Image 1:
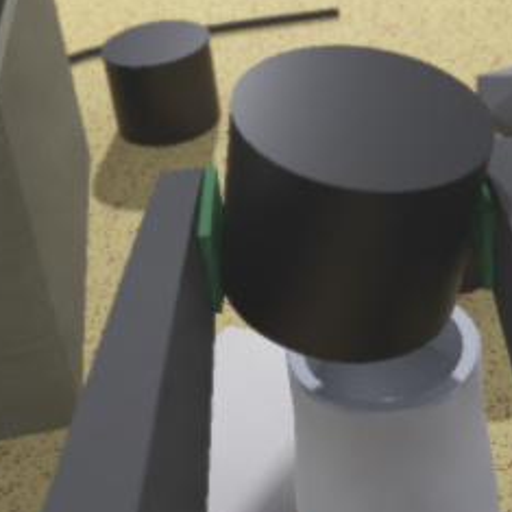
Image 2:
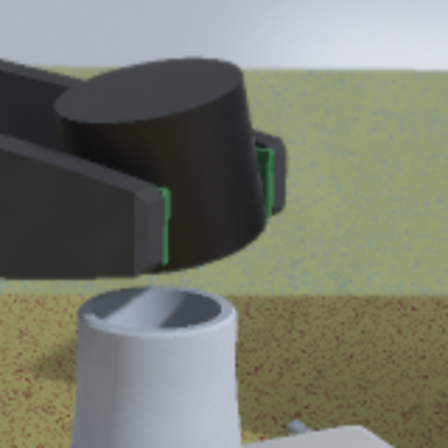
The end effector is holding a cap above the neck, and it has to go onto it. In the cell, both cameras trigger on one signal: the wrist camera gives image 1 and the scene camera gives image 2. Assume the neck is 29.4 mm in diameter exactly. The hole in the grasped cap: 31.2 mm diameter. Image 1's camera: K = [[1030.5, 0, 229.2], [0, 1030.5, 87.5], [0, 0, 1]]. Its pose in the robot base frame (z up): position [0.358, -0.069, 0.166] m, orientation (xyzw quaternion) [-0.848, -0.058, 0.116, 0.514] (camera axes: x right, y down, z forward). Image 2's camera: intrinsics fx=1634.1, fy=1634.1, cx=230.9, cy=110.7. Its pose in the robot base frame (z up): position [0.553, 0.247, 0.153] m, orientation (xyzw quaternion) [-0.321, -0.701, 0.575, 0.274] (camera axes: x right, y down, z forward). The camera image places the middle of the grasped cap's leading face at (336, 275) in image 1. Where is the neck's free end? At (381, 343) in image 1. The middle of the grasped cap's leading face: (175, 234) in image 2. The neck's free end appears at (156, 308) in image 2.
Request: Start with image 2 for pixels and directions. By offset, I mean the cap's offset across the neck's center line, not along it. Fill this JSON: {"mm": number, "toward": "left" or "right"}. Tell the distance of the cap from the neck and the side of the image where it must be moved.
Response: {"mm": 3.4, "toward": "left"}
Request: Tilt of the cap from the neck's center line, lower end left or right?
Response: right
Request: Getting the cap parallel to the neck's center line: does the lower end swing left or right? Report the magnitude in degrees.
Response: left, 10°
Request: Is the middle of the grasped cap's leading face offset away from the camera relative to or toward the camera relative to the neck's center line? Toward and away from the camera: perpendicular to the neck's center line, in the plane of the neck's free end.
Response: away
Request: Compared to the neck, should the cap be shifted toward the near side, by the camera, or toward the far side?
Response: Toward the near side, 4.5 mm.
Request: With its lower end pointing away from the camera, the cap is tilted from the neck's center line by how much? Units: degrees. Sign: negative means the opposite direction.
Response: 7
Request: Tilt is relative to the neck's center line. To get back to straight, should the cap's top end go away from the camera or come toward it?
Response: Away
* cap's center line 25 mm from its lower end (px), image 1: (358, 134)
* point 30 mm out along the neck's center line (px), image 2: (157, 149)
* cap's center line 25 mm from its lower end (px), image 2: (152, 108)
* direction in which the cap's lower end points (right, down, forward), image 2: [0.16, 0.94, 0.31]
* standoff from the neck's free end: 12.9 mm
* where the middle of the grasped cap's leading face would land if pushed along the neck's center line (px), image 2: (175, 301)
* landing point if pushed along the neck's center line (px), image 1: (344, 343)
